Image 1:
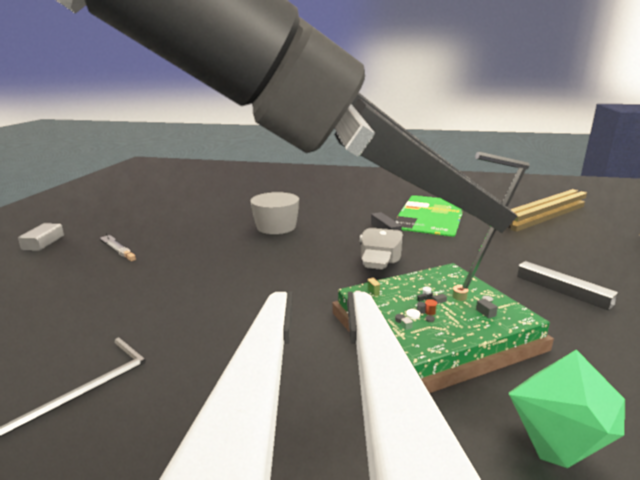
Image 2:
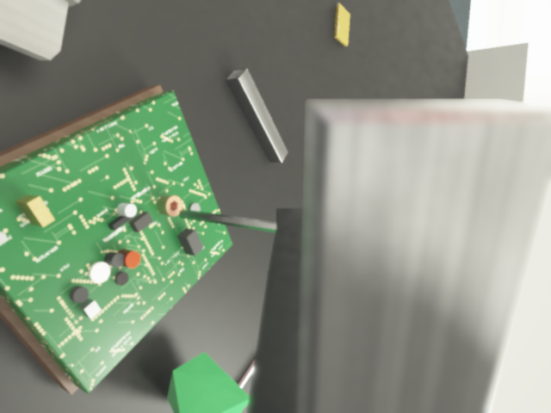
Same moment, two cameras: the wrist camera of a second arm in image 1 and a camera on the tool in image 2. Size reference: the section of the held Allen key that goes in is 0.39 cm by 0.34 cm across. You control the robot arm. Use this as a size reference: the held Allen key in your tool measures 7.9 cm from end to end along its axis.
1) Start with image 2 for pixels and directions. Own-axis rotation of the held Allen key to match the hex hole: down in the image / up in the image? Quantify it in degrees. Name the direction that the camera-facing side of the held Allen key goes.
Unclear from this view: somewhere between 7.0° up and 25.0° down. I'd look again from closer, or from another side.

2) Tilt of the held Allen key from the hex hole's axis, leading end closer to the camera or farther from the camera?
closer

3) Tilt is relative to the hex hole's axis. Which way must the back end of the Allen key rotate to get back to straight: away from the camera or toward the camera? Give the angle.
Toward the camera, 15.5°

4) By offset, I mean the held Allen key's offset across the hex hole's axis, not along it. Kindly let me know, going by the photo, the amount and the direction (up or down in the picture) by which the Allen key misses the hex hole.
Down, 2.7 mm

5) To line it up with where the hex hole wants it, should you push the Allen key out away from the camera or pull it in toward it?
Pull in

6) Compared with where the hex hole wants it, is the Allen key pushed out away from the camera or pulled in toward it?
Pushed out
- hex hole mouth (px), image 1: (460, 289)
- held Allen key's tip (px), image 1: (464, 287)
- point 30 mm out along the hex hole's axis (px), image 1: (466, 242)
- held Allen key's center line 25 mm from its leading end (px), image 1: (482, 251)
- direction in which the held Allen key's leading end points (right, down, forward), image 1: [-0.25, 0.85, 0.46]
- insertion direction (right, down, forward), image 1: [0.01, 0.92, 0.39]
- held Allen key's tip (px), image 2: (181, 213)
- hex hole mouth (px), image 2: (174, 206)
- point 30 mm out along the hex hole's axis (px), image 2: (229, 212)
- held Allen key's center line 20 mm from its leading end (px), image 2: (225, 219)
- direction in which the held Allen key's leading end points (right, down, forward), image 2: [-0.94, -0.12, 0.32]
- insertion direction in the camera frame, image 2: [-0.82, -0.07, 0.56]
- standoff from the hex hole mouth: 2.5 mm
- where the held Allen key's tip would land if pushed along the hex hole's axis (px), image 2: (176, 213)
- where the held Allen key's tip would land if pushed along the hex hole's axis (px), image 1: (464, 291)
